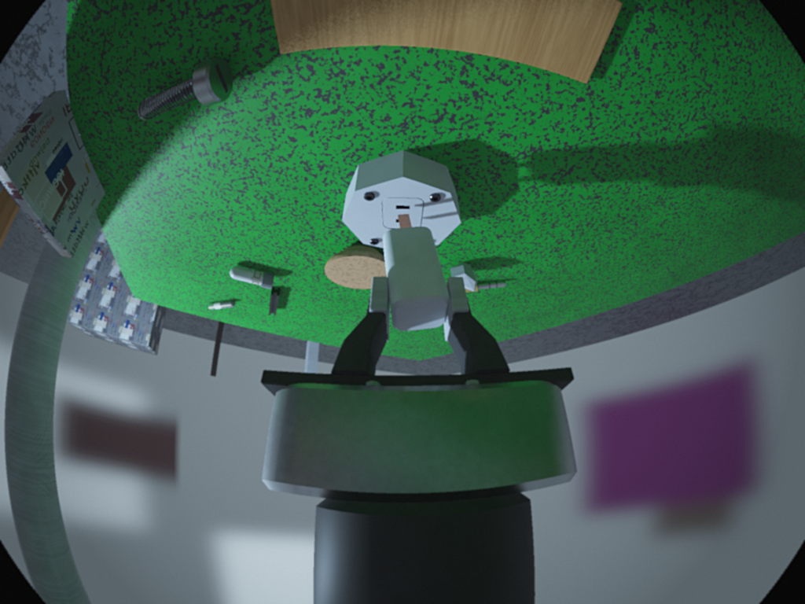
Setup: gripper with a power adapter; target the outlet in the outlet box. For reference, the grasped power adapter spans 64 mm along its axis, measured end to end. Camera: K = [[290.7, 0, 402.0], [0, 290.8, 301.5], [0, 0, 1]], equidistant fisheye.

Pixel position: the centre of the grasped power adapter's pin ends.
(403, 223)

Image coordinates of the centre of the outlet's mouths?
(402, 214)

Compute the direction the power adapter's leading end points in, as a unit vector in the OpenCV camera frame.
[-0.12, -0.81, 0.57]

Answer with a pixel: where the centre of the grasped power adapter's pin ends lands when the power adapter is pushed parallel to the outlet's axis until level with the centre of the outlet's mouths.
(403, 215)

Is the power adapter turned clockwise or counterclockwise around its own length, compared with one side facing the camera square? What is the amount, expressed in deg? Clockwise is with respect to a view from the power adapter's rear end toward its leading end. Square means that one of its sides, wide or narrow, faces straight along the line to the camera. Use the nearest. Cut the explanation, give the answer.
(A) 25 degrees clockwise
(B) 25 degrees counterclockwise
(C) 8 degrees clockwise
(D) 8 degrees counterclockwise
C

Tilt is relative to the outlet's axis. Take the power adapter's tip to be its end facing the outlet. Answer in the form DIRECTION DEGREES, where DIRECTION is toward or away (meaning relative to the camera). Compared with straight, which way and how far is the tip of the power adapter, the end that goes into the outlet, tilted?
away 13
